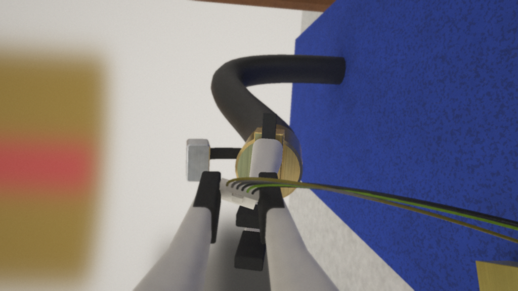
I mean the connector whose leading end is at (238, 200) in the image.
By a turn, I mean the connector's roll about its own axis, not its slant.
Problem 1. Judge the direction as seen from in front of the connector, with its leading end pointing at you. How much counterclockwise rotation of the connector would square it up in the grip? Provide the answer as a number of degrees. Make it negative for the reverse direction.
-17
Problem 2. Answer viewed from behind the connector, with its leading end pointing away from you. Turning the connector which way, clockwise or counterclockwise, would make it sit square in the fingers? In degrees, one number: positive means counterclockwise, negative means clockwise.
17
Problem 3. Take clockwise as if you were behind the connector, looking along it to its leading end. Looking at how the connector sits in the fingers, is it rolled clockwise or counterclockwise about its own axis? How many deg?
17 degrees clockwise
